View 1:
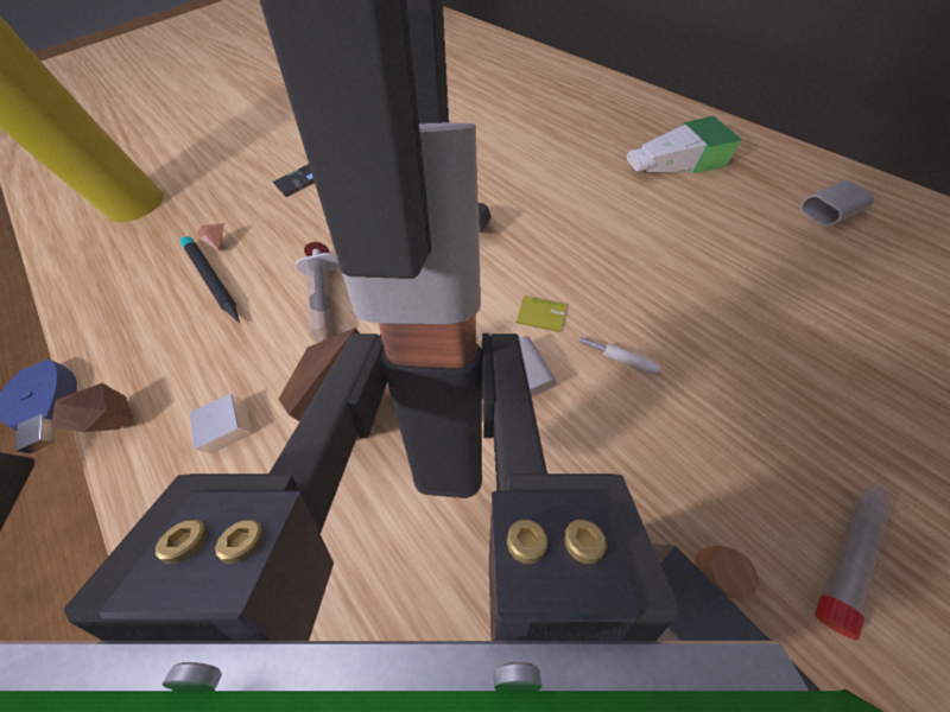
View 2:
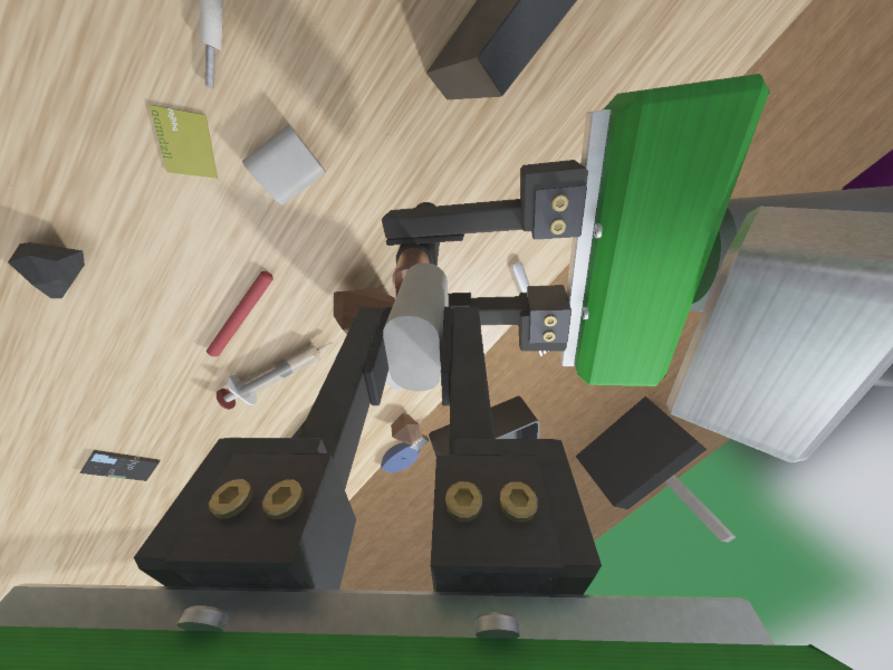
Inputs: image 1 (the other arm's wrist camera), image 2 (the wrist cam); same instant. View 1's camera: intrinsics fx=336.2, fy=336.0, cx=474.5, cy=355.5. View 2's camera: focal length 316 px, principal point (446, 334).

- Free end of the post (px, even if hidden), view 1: (424, 296)
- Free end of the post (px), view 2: (410, 296)
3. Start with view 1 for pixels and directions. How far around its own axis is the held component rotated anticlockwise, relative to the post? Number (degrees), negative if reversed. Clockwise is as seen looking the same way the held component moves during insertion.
0.0
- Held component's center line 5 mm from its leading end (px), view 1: (414, 286)
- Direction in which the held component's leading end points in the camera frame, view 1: [0.04, 0.78, 0.62]
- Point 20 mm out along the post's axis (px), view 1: (413, 215)
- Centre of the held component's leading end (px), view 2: (427, 298)
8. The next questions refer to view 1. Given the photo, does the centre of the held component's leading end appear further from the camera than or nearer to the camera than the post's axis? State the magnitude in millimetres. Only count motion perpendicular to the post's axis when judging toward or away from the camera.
6.4 mm nearer
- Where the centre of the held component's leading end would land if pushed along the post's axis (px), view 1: (418, 311)
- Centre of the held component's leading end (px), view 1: (418, 305)
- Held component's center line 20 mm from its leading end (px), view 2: (420, 328)
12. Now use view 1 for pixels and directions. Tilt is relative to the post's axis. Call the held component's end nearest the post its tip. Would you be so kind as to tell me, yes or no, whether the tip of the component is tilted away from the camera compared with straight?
No
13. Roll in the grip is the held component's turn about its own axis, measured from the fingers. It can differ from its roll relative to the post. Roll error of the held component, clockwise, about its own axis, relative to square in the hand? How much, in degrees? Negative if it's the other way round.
0.0
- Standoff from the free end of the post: 1.5 mm
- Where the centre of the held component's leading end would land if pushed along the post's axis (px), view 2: (427, 296)
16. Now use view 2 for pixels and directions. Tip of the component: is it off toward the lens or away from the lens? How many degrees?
Toward the lens, 2.4°
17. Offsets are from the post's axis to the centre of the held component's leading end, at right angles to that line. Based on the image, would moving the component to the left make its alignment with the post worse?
No
